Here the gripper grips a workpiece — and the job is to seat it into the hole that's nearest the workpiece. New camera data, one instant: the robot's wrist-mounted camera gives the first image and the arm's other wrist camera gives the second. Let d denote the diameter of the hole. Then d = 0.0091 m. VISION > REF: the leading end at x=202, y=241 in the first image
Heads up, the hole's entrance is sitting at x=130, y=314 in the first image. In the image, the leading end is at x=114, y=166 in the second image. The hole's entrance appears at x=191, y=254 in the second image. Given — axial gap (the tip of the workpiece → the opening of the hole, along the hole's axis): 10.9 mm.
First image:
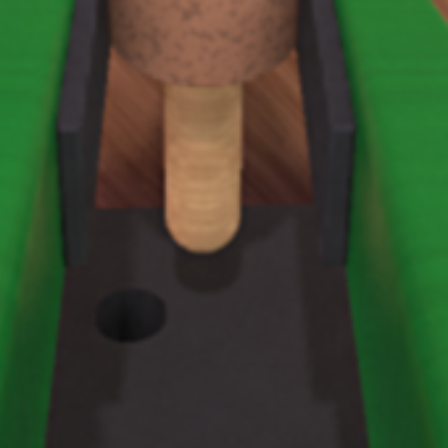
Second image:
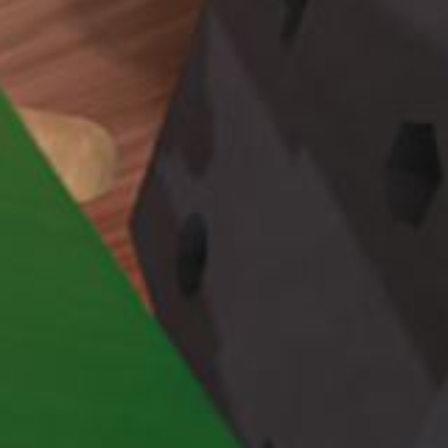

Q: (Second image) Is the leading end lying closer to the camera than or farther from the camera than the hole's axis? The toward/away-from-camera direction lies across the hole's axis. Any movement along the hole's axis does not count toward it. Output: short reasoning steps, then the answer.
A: The second image: leading end at x=114, y=166, hole at x=191, y=254
The first image: leading end at x=202, y=241, hole at x=130, y=314
Let g be the gap along the axis, d the offset away from the second image's camera, and s the offset downward in the second image
s ≈ -7.6 mm
In the second image it looks 8.5 mm out along the axis: 0.94 g + 0.34 d + 0.01 s = 8.5
In the first image it looks 9.0 mm across the axis (right is positive): -0.47 d - 0.88 s = 9.0
Solving: g = 10.9 mm, d = -4.9 mm
So: closer
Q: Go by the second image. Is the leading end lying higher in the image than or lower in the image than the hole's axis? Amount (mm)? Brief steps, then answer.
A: Leading end at x=114, y=166, hole at x=191, y=254
Gap along the axis ≈ 10.9 mm
Pushed straight in, it lands at x=216, y=184
Its miss has a component of 73.7 px up in the image
Scale that way ≈ 9.65 px/mm
Offset = 73.7 / 9.65 = 7.6 mm
So: 7.6 mm higher
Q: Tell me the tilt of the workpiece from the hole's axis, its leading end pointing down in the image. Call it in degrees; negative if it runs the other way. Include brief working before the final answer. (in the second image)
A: Leading end at x=114, y=166
10 mm back along its center line: x=20, y=150
If it were straight, that would be at x=19, y=150
The difference has a component of 0.1 px up in the image
At about 9.8 px/mm, that's 0.1 / 9.8 = 0.0 mm
Its back end leans asin(0.0 / 10) = 0° that way
So: 0
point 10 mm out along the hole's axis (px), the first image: x=126, y=249
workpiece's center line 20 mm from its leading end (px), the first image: x=203, y=103
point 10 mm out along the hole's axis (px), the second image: x=99, y=238
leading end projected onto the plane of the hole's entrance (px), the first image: x=204, y=312
